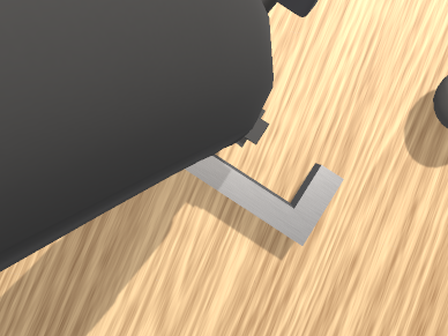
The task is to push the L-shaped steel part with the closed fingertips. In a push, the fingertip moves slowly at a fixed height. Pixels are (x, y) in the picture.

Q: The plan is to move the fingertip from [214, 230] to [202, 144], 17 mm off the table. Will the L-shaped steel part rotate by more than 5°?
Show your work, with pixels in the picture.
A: In the picture, it goes mostly up.
The center of mass is at [265, 191].
The push's line passes left of the center of mass.
Pushing up, left of the center of mass, turns it clockwise.
Answer: Yes
